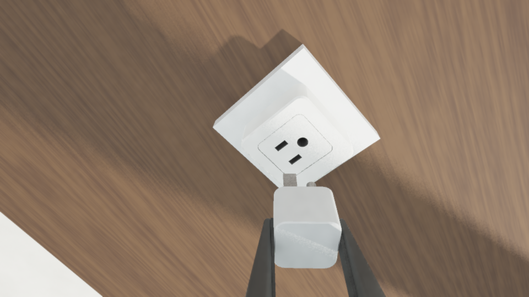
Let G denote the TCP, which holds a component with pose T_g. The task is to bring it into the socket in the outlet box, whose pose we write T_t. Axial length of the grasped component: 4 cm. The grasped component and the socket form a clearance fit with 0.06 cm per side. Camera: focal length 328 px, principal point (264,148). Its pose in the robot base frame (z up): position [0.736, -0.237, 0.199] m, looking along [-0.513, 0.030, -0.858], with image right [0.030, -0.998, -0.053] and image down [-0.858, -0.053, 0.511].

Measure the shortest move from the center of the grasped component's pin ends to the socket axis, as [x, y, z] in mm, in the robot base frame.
[-0.2, 1.1, 0.0]
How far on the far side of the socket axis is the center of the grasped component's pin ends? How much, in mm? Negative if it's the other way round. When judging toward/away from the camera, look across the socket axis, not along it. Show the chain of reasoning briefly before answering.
Tip at (299,184), socket at (294,147)
Gap along the axis ≈ 36.3 mm
Pushed straight in, it lands at (296,147)
Its miss has a component of 0.1 px to the near side
Scale that way ≈ 1.45 px/mm
Offset = 0.1 / 1.45 = 0.1 mm
=> -0.1
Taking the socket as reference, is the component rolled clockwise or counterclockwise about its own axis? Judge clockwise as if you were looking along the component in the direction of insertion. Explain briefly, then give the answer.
Across its tip, its midline runs from (282,184) to (315,184)
Matched to the socket, that would run from (286,193) to (312,175)
So it's rolled about 43° clockwise
=> clockwise
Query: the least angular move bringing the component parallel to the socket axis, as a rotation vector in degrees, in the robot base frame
[-2, 1, 0]
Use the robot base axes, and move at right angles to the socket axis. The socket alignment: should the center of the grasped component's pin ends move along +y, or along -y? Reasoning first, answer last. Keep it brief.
Move right ≈ -1.1 mm, along [0.13, -0.99, 0.00]
Move to the far side ≈ 0.1 mm, along [-0.99, -0.13, 0.00]
y: -1.1 × -0.99 + 0.1 × -0.13 = 1.1 mm
=> +y
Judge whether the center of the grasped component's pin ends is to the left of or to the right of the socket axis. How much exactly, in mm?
1.1 mm right
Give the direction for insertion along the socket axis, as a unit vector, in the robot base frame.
[0.00, 0.00, -1.00]
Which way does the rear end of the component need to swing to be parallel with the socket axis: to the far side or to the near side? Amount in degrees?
1° to the near side
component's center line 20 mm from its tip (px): (302,212)
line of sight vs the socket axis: 31°
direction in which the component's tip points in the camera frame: [0.02, -0.53, 0.85]
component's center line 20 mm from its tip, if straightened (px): (300,211)
